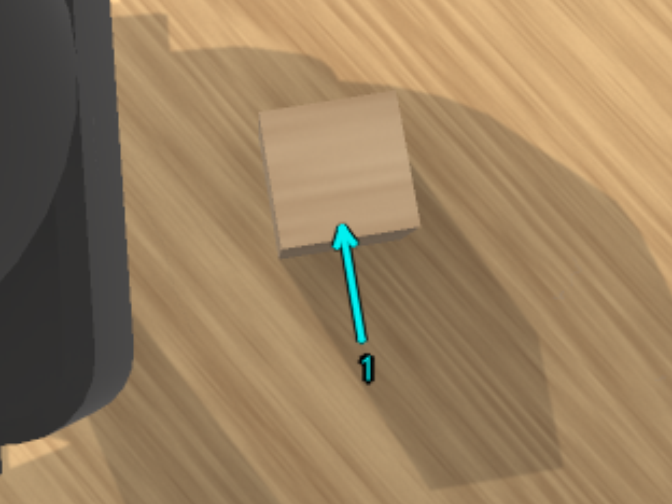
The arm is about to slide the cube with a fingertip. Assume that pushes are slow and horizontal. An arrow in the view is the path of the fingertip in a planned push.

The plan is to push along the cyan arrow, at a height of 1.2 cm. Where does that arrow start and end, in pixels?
From [361, 339] to [342, 228]

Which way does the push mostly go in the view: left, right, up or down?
up

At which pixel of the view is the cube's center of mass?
[333, 179]

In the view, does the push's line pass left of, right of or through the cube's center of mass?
Through it

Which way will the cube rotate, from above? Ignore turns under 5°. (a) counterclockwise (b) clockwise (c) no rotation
c
